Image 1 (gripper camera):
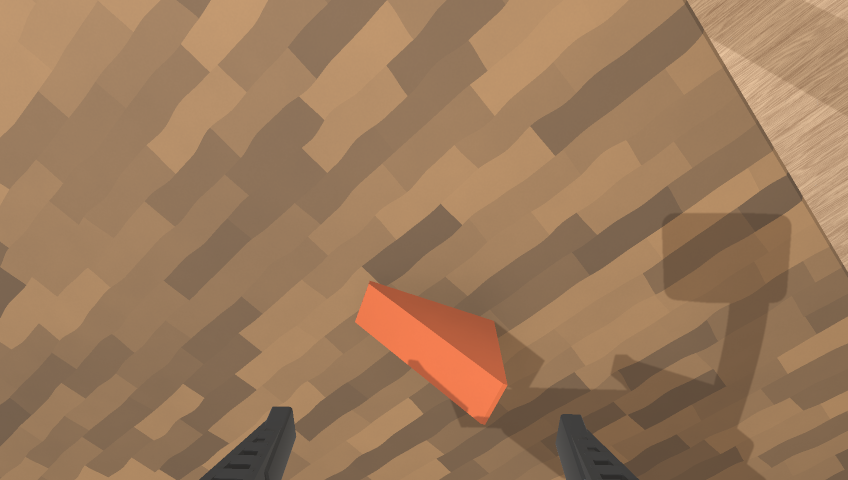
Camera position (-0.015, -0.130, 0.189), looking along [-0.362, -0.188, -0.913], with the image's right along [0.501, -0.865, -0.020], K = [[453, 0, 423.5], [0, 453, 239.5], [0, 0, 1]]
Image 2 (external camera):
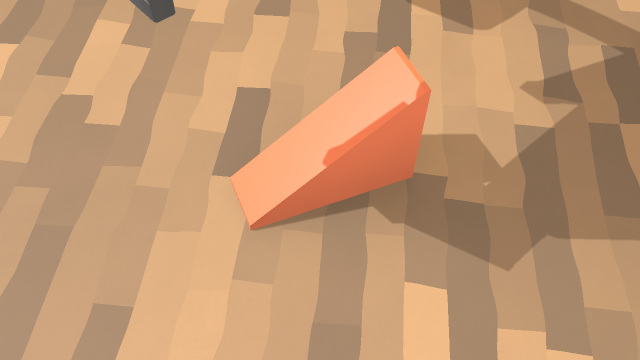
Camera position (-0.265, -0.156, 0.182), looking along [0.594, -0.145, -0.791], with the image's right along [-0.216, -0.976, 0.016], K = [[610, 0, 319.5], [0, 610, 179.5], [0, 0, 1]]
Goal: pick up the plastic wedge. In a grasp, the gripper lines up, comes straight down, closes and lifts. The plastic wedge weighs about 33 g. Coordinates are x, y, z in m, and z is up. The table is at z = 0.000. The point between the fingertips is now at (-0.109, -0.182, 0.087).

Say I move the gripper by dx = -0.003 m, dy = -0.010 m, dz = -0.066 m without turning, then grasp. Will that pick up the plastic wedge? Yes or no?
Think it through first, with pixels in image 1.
Open fingertips: (354, 319) and (534, 323)
Their height above the table: 0.021 m
Way in: clear.
The fingers overlap it by 0.009 m from their tips.
They meet a corner or a slope.
That's too steep for friction to hold.
Answer: No

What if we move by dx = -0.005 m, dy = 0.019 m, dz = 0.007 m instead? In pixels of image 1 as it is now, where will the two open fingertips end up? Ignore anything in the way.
(222, 425) and (500, 432)

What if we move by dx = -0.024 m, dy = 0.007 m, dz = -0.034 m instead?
(279, 386) and (483, 391)

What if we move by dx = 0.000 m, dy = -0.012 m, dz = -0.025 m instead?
(344, 380) and (567, 385)
